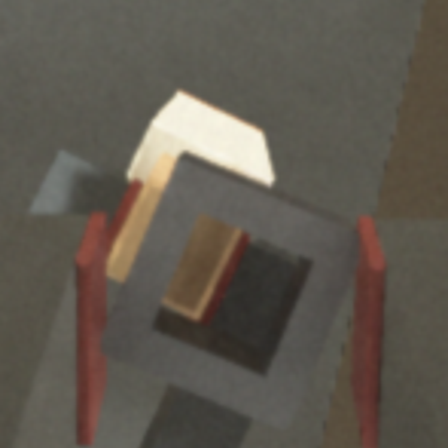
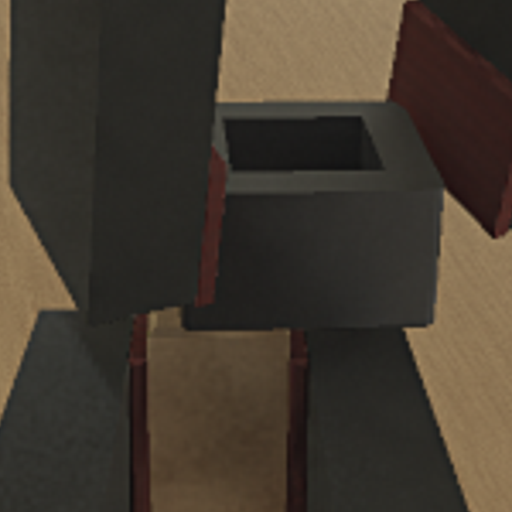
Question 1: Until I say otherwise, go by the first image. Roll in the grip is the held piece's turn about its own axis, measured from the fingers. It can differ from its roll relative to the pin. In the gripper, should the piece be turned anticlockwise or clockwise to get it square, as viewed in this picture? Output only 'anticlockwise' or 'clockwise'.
anticlockwise

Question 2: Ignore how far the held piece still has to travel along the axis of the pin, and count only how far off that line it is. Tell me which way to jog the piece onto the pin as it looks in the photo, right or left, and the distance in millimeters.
Left, 7 millimeters

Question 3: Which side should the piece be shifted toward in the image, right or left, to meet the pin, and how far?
Left, 7 mm

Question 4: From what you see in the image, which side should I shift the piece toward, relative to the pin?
The left

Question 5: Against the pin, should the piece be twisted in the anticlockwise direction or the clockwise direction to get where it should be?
clockwise

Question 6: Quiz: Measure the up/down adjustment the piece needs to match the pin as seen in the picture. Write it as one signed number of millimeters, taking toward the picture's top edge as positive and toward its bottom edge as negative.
+3 mm

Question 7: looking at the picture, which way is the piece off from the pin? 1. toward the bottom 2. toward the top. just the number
1
